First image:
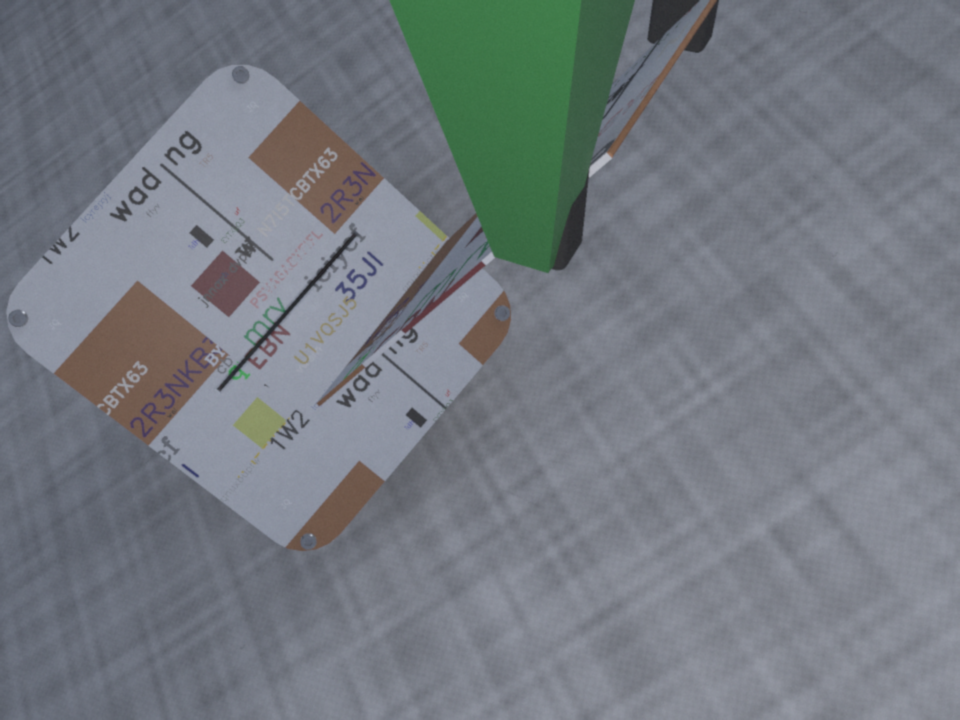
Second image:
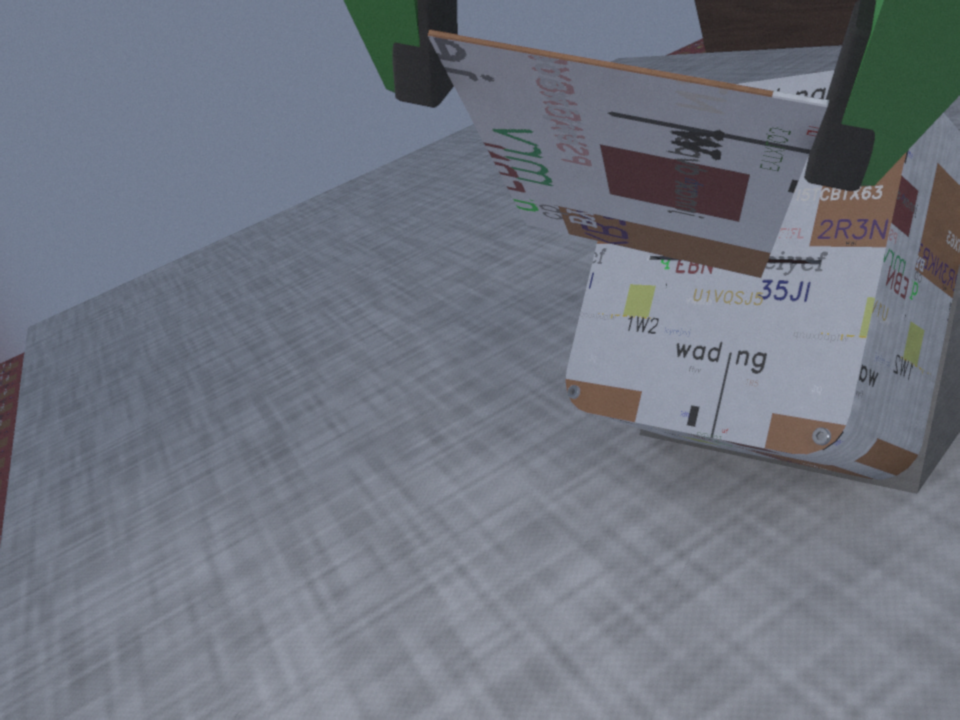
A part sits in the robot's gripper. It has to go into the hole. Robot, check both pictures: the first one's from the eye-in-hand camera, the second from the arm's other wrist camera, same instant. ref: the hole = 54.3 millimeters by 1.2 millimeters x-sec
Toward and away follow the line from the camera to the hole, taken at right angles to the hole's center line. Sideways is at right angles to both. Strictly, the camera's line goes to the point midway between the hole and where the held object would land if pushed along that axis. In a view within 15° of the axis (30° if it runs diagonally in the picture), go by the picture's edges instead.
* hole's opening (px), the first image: (287, 311)
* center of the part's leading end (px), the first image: (388, 316)
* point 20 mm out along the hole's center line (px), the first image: (290, 313)
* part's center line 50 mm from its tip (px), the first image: (525, 192)
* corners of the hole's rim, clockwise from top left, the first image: (351, 235), (355, 238), (222, 389), (219, 386)
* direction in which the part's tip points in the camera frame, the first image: [-0.53, 0.37, 0.76]
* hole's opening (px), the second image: (727, 259)
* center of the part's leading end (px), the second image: (640, 248)
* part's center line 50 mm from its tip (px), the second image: (629, 166)
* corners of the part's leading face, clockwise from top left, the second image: (533, 222), (755, 273), (754, 277), (532, 226)
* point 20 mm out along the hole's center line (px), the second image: (687, 236)
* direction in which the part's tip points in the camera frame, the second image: [0.21, 0.16, 0.97]
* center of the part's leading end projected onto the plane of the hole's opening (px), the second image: (757, 310)
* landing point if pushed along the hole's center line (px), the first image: (360, 309)
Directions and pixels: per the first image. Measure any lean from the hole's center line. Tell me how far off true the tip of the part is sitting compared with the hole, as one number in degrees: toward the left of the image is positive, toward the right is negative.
20°
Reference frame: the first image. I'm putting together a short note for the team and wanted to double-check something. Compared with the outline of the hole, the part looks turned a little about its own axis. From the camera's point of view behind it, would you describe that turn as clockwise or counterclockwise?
Clockwise
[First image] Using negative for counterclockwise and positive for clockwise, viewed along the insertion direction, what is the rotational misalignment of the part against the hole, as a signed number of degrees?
+2°
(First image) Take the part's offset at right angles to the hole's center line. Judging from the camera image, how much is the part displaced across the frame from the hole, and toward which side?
18.9 mm toward the right
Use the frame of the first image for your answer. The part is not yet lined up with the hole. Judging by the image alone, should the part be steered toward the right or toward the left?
Toward the left
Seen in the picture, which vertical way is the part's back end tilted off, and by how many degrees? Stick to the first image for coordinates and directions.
Up, 26°
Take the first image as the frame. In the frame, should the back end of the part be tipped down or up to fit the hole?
down
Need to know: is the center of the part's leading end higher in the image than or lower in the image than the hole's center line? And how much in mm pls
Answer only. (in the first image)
higher, 0.4 mm
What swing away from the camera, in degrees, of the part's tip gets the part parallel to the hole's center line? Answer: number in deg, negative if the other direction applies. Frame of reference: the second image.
-31
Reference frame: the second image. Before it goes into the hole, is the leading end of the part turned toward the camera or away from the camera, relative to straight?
away
